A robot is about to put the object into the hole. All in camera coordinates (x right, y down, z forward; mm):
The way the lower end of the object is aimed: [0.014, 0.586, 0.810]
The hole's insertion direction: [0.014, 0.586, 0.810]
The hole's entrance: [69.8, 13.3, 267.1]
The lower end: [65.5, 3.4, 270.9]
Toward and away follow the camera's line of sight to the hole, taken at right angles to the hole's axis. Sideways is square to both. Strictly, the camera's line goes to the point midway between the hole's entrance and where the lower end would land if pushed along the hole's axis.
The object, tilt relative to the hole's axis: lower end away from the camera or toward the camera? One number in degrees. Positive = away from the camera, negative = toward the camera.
0
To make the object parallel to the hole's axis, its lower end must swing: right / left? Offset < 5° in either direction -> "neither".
neither
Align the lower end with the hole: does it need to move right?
yes
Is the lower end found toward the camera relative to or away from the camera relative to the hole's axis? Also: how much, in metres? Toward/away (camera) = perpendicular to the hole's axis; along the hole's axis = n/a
away, 0.0078 m
